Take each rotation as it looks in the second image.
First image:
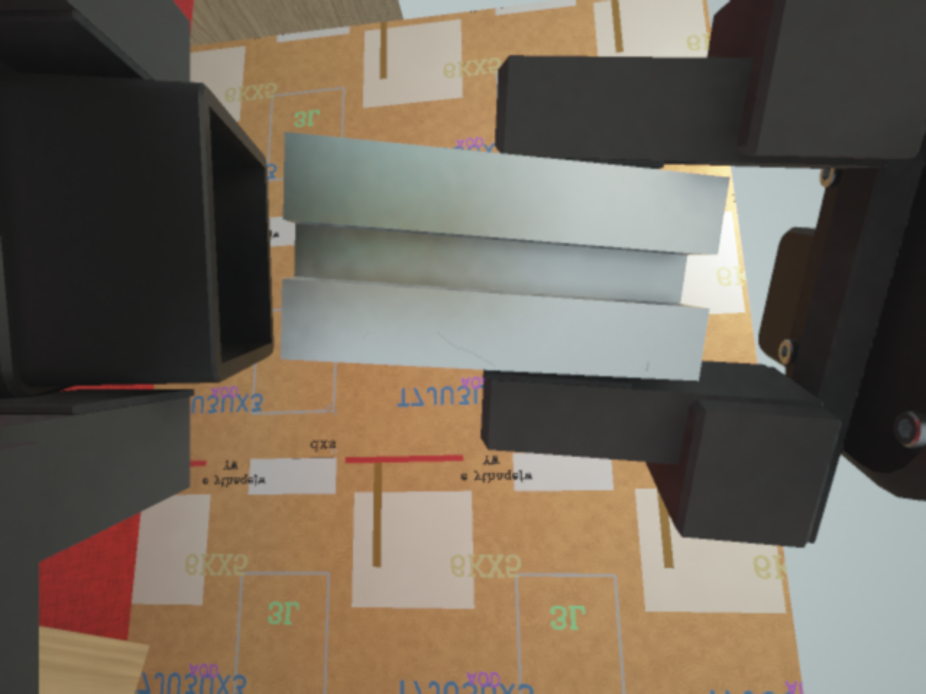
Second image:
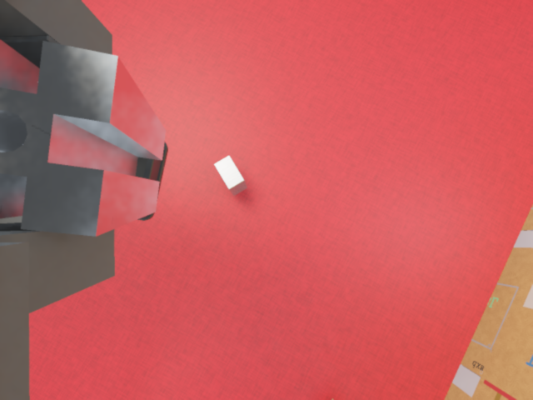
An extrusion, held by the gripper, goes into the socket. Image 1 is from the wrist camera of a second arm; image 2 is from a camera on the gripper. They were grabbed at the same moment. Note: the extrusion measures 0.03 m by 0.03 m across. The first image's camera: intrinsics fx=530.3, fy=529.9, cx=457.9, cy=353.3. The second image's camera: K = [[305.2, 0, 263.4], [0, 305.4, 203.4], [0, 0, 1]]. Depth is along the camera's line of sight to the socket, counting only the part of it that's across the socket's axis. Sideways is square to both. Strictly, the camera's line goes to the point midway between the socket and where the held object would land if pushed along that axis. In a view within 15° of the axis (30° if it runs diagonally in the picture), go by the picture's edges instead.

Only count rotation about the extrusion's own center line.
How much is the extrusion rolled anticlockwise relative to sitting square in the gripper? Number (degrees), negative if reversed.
-8.0

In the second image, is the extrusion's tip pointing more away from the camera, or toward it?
Away
